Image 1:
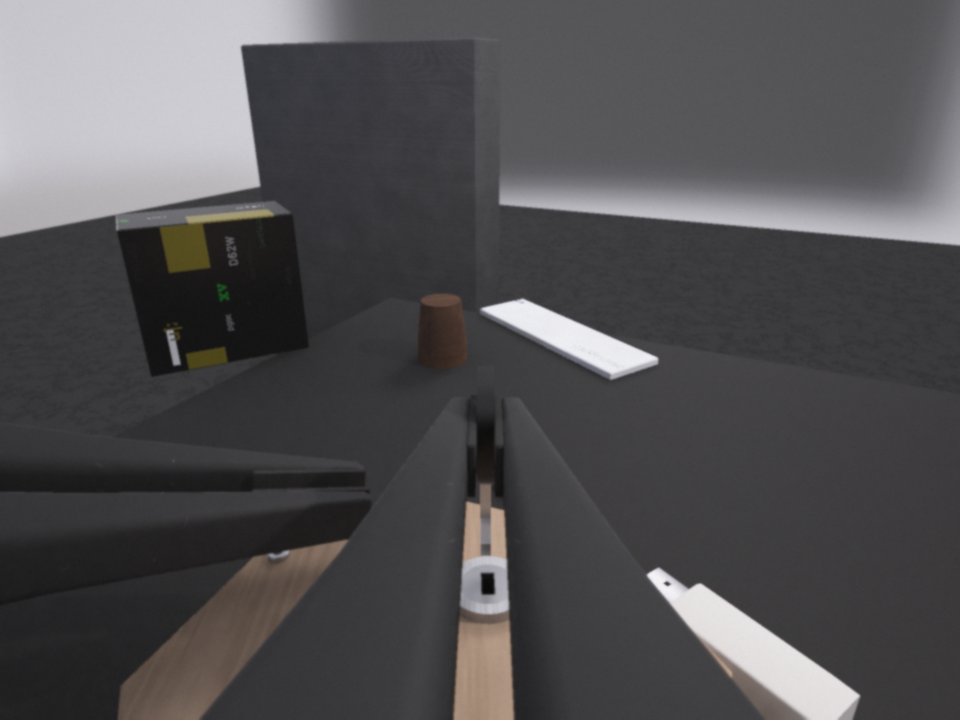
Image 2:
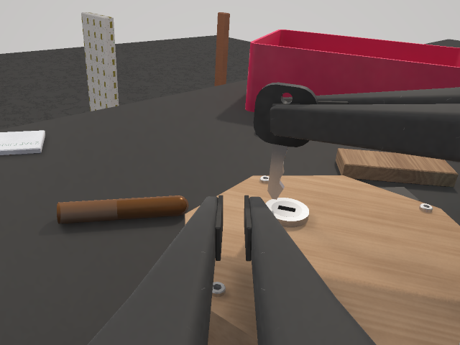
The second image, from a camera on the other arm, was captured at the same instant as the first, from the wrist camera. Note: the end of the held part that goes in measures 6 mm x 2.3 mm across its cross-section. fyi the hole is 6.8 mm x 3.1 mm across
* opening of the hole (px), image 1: [487, 583]
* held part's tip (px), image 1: [485, 553]
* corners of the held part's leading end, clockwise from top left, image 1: [480, 550], [490, 550], [490, 556], [480, 556]
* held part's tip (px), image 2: [274, 197]
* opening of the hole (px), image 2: [286, 208]
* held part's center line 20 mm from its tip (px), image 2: [280, 150]
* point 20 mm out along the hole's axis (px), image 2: [293, 162]
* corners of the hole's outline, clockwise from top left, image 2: [278, 205], [295, 208], [294, 212], [277, 209]
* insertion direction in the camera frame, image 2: [-0.06, 0.90, 0.44]
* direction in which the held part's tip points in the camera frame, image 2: [-0.06, 0.90, 0.44]
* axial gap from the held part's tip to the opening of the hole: 4.0 mm
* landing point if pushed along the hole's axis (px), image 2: [273, 206]
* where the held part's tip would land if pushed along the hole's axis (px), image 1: [485, 567]

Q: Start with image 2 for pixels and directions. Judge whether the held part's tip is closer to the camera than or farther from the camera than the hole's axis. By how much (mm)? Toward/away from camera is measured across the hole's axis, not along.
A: 0.1 mm farther

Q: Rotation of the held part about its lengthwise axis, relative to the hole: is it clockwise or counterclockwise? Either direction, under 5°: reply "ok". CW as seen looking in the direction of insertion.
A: ok

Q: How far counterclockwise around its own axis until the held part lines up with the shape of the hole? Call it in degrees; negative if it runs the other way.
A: 2
